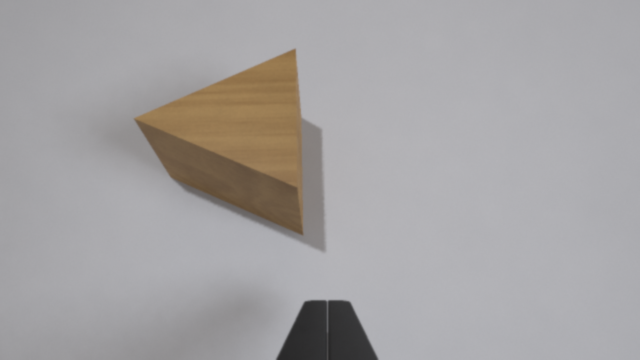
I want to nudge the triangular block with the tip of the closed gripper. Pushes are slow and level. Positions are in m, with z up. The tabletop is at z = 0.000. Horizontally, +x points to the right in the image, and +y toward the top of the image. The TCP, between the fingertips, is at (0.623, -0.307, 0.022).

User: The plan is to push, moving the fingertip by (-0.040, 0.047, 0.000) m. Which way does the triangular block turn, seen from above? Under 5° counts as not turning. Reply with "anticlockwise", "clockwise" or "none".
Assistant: clockwise

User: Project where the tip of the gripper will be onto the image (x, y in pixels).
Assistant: (188, 143)
